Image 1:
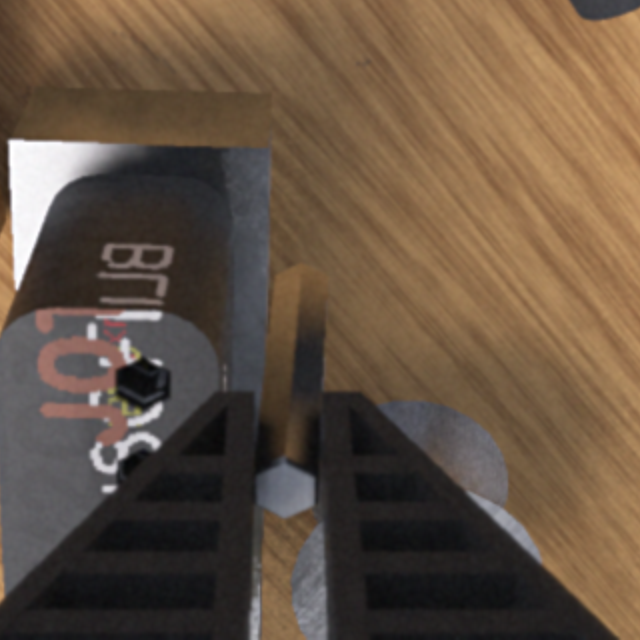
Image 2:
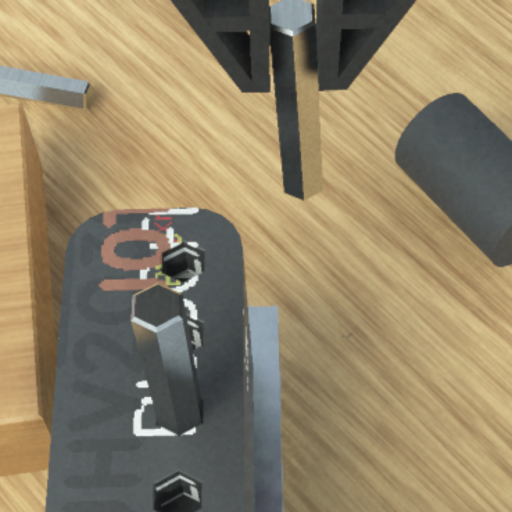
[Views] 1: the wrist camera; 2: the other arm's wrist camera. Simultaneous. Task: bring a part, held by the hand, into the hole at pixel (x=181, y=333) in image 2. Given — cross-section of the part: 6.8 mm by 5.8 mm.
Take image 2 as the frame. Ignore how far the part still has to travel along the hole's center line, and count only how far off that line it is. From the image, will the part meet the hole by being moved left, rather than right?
Yes
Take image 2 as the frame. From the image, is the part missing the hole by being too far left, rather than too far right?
No
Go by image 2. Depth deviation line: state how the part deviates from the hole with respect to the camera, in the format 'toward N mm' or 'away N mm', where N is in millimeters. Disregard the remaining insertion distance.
away 24.1 mm
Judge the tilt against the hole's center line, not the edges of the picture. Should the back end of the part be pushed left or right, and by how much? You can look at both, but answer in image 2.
Right, 2°
